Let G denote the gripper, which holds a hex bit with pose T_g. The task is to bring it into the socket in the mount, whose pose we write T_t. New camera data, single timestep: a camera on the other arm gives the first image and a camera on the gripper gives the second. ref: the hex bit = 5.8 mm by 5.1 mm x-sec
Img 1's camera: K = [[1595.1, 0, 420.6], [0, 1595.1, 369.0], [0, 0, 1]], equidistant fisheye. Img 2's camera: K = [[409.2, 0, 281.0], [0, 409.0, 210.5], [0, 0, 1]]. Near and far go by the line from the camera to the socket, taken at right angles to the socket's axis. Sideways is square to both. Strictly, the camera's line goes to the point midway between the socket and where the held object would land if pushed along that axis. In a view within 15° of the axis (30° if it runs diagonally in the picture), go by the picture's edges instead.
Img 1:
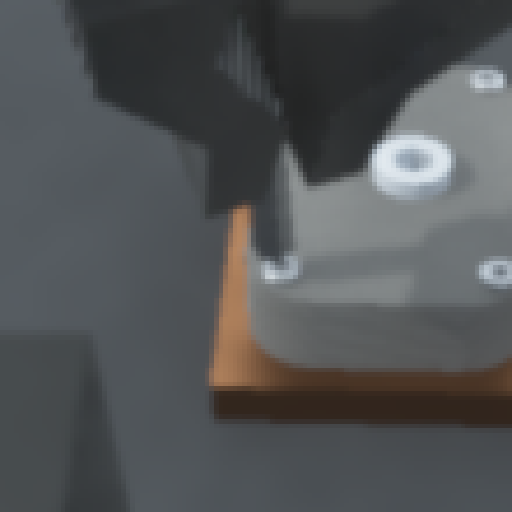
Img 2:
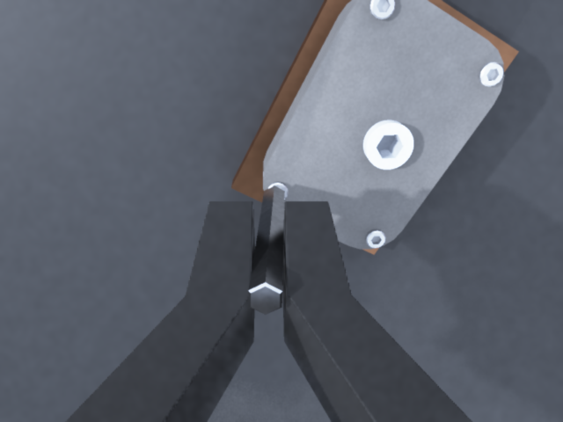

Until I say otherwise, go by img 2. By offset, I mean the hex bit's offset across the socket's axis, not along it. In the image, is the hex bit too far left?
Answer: Yes
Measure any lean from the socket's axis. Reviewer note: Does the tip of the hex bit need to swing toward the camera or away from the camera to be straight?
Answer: The tip needs to swing 2° toward the camera.
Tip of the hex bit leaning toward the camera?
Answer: No
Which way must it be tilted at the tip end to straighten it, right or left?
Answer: left
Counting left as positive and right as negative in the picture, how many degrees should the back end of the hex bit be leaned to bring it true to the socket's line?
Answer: -2°
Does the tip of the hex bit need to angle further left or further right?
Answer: Further left
